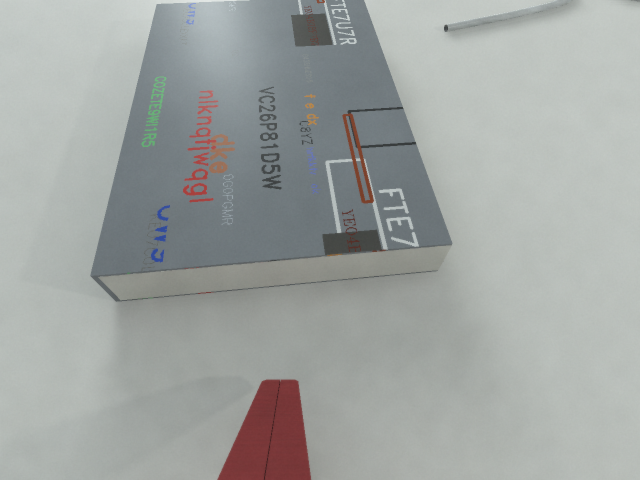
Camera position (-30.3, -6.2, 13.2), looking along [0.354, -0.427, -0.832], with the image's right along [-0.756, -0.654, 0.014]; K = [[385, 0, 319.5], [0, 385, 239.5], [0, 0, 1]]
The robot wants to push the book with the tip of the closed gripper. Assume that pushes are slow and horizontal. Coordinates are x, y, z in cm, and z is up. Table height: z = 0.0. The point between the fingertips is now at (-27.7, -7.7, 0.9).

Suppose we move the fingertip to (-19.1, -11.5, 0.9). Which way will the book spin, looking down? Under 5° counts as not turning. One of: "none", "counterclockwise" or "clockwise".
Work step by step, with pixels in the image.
The push goes from (280, 384) to (197, 178).
In the image, it goes mostly up.
The center of mass is at (269, 111).
The push's line passes left of the center of mass.
Pushing up, left of the center of mass, turns it clockwise.
Answer: clockwise
